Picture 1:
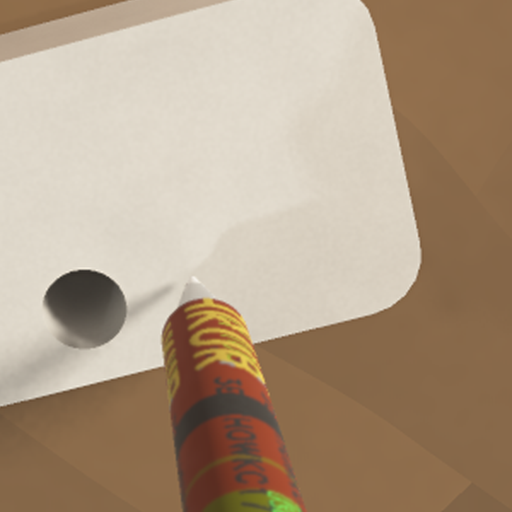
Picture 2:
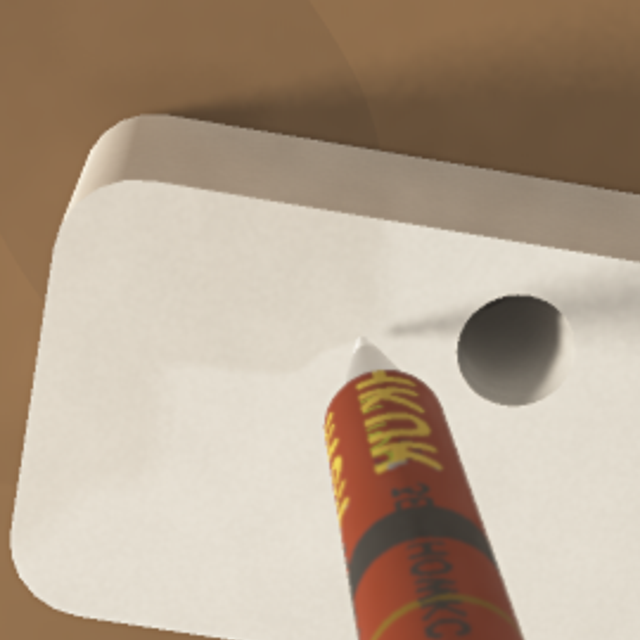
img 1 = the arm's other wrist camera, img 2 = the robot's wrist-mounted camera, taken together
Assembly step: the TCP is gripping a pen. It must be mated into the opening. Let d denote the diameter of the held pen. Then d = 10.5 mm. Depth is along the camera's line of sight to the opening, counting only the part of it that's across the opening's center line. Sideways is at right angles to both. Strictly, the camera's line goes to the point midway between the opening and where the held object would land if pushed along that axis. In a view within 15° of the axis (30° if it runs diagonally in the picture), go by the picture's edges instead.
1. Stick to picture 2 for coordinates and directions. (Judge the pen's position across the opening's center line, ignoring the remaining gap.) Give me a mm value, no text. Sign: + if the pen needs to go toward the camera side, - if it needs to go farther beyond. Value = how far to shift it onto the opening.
-7.0

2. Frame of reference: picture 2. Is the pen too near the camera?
Yes

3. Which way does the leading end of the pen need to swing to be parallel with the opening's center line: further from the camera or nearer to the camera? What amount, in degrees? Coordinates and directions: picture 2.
Further, 1°

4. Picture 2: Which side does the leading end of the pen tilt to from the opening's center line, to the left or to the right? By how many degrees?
Left, 1°

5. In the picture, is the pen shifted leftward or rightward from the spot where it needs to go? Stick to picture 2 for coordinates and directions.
It's shifted leftward.
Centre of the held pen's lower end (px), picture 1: x=191, y=279
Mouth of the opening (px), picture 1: x=84, y=309
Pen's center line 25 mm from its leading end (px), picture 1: x=208, y=354
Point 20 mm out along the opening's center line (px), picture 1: x=84, y=370
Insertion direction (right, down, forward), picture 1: [0.00, -0.24, 0.97]
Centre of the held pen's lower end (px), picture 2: x=362, y=341
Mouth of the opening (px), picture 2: x=516, y=350
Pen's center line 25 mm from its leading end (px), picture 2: x=389, y=447
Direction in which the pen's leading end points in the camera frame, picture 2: [-0.01, -0.25, 0.97]
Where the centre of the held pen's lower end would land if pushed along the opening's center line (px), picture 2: x=361, y=335
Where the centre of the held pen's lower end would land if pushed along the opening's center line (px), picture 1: x=190, y=275
